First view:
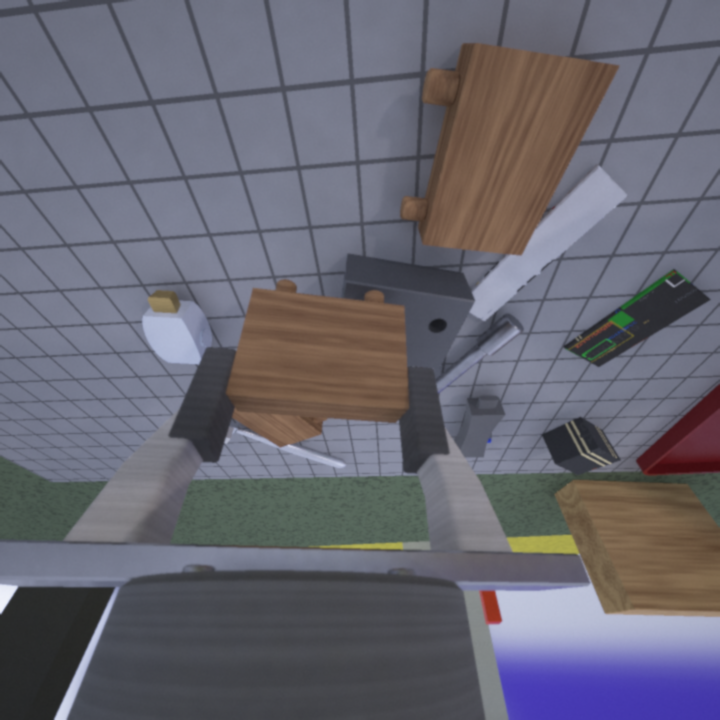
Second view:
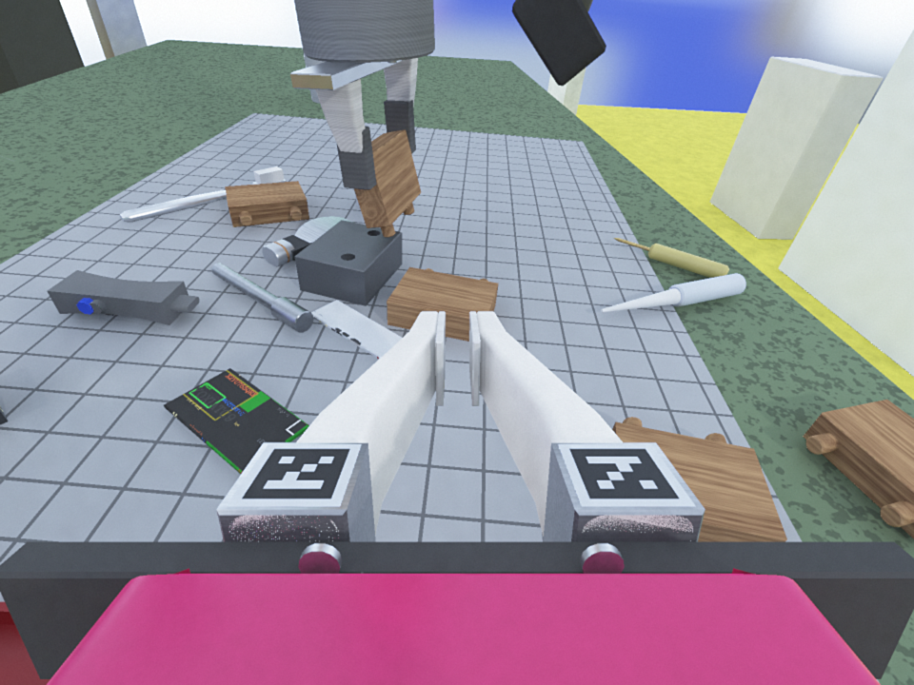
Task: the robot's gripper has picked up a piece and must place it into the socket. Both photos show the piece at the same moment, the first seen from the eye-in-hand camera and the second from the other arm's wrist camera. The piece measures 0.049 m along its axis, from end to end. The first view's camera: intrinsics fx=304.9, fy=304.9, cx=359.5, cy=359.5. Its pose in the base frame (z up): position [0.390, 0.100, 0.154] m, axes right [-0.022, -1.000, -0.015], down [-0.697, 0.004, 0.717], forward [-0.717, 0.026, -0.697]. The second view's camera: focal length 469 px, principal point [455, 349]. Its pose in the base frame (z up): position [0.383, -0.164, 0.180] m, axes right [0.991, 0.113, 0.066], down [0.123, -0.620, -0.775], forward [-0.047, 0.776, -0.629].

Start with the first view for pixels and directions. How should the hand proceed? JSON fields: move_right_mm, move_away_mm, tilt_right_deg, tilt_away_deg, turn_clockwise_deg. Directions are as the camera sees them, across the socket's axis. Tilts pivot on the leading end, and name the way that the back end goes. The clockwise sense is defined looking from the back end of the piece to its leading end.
{"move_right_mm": 28.3, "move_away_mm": 17.3, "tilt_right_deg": 1, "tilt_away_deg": -16, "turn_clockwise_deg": 1}

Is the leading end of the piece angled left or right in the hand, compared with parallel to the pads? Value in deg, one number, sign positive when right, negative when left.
0
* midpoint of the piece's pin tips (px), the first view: [331, 290]
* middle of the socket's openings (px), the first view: [400, 320]
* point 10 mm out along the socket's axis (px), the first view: [402, 335]
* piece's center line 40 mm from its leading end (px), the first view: [322, 384]
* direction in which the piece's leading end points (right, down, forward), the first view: [0.03, -0.88, 0.47]
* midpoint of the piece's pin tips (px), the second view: [399, 223]
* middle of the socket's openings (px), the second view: [361, 244]
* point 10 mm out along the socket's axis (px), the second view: [360, 228]
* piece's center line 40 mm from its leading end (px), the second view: [381, 159]
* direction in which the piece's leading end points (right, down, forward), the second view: [0.21, 0.79, 0.57]
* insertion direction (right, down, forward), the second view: [-0.07, 0.77, 0.63]
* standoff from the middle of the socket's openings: 2.8 mm
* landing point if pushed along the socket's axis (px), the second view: [399, 227]
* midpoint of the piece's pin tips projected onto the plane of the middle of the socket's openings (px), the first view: [331, 286]

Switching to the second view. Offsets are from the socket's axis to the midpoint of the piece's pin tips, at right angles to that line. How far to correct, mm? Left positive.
23.8 mm

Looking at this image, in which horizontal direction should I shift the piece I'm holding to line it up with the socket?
To the left.
